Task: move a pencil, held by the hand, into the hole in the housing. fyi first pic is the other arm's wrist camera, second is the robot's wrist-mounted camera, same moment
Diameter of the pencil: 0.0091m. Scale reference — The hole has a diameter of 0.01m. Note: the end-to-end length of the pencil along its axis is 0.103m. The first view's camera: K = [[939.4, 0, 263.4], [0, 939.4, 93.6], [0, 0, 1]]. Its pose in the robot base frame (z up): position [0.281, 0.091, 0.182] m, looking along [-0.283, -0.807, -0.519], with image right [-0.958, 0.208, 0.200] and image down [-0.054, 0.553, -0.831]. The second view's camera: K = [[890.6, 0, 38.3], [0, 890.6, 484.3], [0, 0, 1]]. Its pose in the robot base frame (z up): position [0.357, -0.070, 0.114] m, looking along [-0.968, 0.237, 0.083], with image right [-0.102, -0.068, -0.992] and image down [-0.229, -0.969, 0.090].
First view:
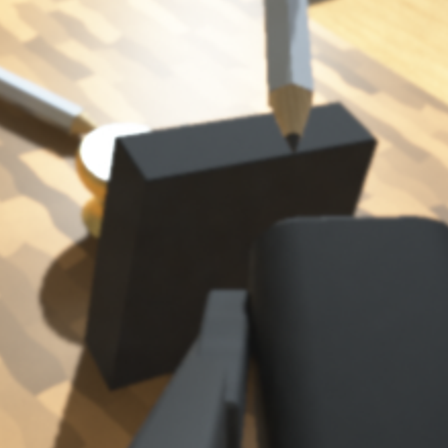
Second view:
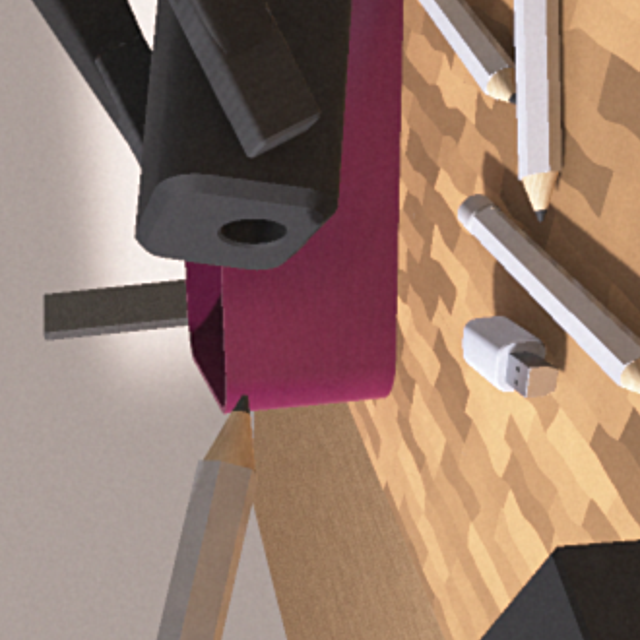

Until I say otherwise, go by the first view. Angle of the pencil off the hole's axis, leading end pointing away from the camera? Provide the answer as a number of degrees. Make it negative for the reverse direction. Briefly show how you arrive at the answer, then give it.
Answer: Leading end at [293, 150]
30 mm back along its center line: [285, 19]
If it were straight, that would be at [278, 34]
The difference has a component of 15.5 px closer to the camera
At about 4.08 px/mm, that's 15.5 / 4.08 = 3.8 mm
Its tail end leans asin(3.8 / 30) = 7° that way, so its leading end points farther from the camera
Answer: 7
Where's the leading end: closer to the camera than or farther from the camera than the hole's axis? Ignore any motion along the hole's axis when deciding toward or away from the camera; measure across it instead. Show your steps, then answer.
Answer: The first view: leading end at [293, 150], hole at [334, 281]
The second view: leading end at [245, 395], hole at [253, 234]
Let g be the gap along the axis, d the offset away from the first view's camera, and s the offset to the right in the first view
s ≈ -3.4 mm
In the first view it looks 22.1 mm out along the axis: 0.82 g - 0.57 d - 0.01 s = 22.1
In the second view it looks 0.7 mm across the axis (right is positive): 0.9 d - 0.44 s = 0.7
Solving: g = 26.3 mm, d = -0.9 mm
Answer: closer
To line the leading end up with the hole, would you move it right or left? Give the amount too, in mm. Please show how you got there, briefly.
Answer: Leading end at [293, 150], hole at [334, 281]
Gap along the axis ≈ 26.2 mm
Pushed straight in, it lands at [310, 280]
Its miss has a component of 23.0 px left
Scale that way ≈ 6.8 px/mm
Offset = 23.0 / 6.8 = 3.4 mm
Answer: right, 3.4 mm
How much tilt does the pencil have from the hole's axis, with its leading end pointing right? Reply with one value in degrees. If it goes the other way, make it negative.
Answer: -3
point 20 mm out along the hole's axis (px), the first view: [318, 179]
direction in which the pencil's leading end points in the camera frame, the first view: [0.03, 0.78, -0.63]
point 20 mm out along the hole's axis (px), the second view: [243, 360]
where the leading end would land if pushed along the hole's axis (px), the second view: [258, 224]
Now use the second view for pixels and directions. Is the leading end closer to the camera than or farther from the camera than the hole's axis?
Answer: closer
